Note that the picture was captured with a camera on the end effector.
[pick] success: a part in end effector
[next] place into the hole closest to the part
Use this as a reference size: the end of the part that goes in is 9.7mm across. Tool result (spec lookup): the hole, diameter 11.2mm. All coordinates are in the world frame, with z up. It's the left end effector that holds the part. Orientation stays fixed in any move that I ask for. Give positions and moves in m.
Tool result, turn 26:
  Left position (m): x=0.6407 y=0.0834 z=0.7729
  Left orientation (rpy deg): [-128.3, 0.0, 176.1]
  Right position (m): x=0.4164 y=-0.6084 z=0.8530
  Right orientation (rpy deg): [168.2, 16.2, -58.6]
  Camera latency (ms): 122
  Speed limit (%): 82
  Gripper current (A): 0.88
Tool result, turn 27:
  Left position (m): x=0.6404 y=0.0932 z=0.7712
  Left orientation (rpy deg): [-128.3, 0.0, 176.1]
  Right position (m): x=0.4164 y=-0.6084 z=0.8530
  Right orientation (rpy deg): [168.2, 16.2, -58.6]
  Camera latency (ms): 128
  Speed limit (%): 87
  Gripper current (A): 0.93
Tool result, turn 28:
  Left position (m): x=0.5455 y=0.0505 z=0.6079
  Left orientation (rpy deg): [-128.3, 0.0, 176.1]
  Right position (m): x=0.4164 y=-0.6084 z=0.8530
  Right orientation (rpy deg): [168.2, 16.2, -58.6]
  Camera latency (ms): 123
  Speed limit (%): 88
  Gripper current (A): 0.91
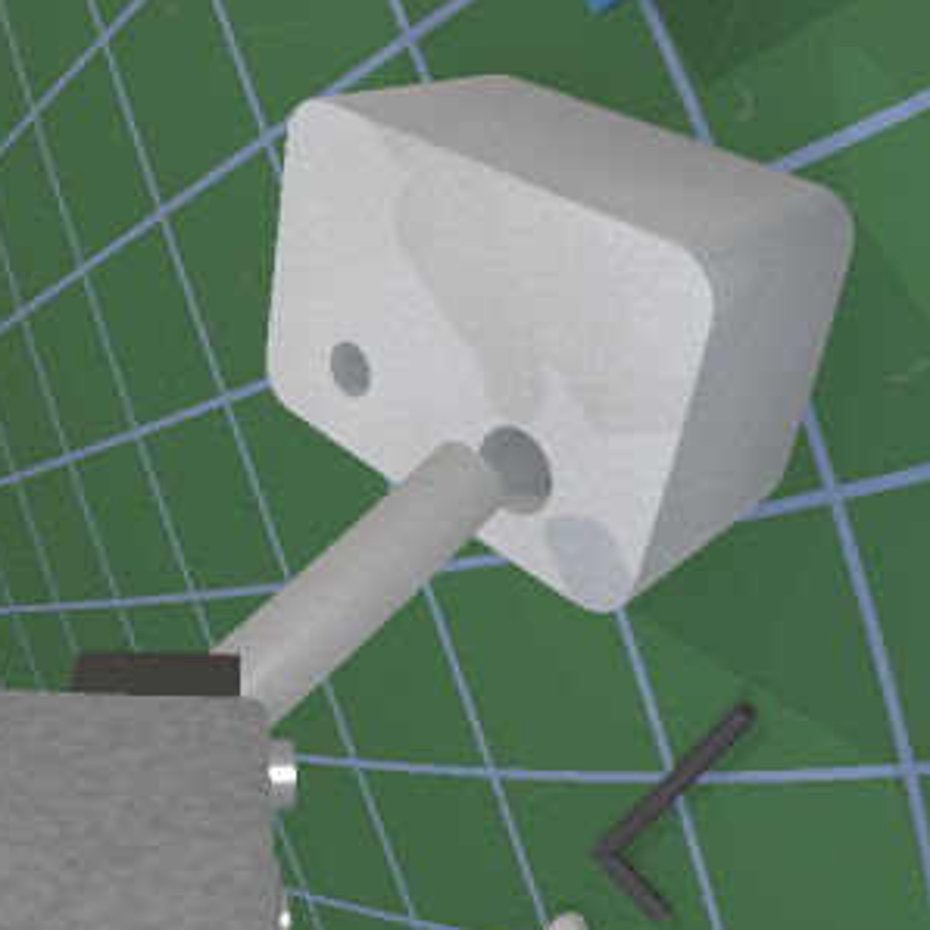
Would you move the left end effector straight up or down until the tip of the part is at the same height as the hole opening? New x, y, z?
x=0.5455 y=0.0505 z=0.5984
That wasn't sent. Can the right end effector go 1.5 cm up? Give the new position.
x=0.4164 y=-0.6084 z=0.8680
